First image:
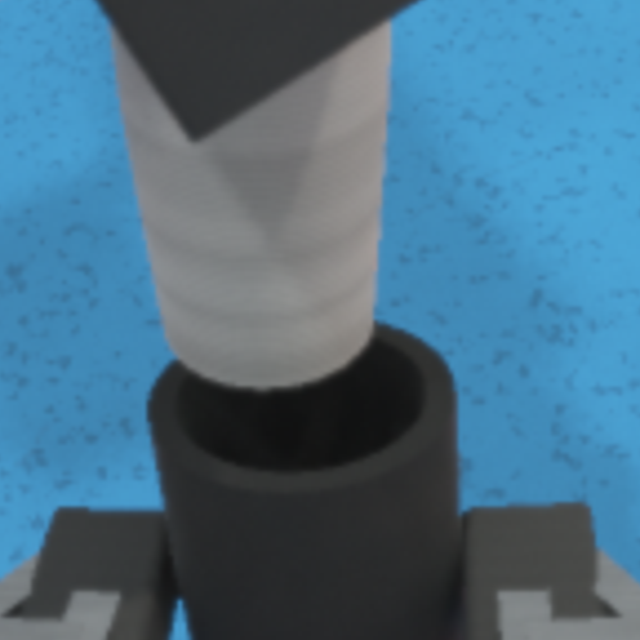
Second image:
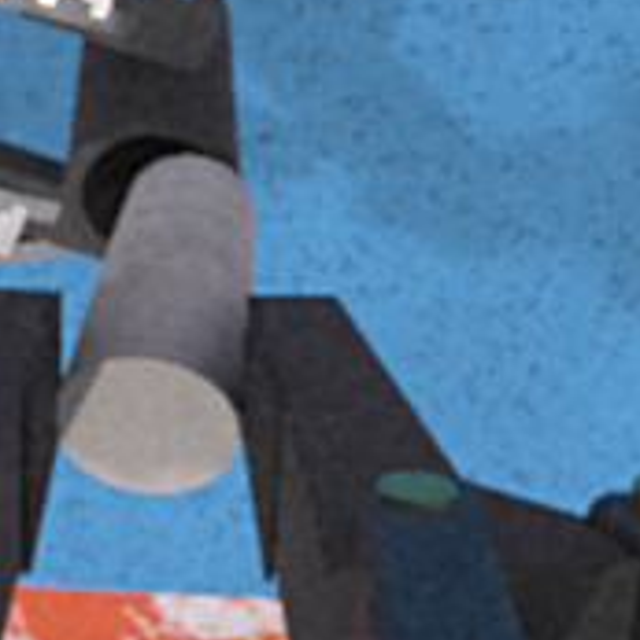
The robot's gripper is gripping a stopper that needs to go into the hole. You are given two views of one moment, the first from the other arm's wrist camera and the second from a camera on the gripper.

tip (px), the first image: (268,318)
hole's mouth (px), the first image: (300,394)
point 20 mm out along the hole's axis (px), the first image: (274,126)
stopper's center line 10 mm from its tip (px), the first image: (260,199)
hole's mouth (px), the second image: (152,196)
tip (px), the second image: (192,209)
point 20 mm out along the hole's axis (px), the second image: (149,303)
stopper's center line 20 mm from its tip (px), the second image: (168,320)
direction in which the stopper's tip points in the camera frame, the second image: [0.17, -0.58, 0.80]
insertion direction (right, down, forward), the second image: [0.04, -0.58, 0.81]
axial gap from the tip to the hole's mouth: 3.7 mm
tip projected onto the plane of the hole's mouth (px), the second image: (192,191)
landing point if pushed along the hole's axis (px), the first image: (273,362)

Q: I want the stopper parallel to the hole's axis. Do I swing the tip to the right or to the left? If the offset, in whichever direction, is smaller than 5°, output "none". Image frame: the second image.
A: left

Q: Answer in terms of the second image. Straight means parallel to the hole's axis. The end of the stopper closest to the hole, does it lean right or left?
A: It leans right.

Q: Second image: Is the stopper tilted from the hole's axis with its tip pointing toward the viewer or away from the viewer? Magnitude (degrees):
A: 0°

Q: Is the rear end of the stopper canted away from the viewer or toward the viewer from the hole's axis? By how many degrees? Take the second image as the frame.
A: 0°
